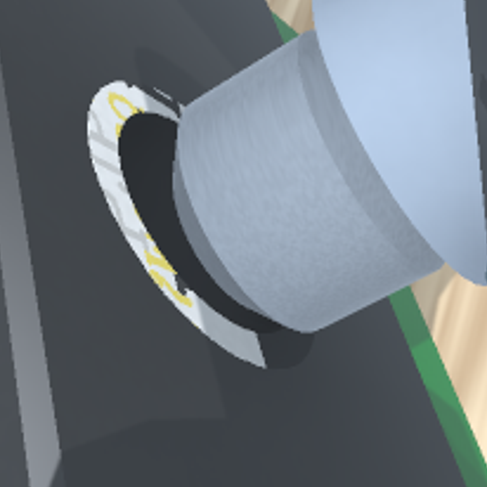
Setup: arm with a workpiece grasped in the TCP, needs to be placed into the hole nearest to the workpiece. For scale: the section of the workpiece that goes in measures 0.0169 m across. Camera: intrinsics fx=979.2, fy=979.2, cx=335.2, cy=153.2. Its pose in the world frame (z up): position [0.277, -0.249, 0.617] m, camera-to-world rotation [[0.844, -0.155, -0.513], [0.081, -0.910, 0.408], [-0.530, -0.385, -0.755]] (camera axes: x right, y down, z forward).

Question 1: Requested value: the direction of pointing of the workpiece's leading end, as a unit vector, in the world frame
[-0.93, -0.36, 0.02]

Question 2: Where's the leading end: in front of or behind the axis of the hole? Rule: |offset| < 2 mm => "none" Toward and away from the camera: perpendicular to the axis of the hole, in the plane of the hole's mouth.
none

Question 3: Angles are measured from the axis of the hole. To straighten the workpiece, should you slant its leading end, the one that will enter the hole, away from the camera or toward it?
toward

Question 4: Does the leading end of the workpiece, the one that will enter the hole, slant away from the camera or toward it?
away

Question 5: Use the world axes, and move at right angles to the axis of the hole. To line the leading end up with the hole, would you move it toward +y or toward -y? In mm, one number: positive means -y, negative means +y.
-0.8

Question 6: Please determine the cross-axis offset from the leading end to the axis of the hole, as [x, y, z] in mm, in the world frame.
[-0.4, 0.8, 0.9]

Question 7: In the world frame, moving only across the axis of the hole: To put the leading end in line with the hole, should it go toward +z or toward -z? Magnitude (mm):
+z, 0.9 mm

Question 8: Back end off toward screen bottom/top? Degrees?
Toward screen bottom, 5°
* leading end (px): (231, 228)
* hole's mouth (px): (210, 219)
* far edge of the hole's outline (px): (250, 193)
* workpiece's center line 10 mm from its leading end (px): (357, 158)
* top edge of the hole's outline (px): (136, 113)
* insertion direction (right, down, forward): [-0.79, 0.55, 0.27]
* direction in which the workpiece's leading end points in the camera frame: [-0.82, 0.47, 0.32]
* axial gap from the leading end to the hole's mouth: 0.8 mm
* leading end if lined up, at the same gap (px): (219, 213)
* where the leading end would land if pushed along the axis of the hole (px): (222, 234)
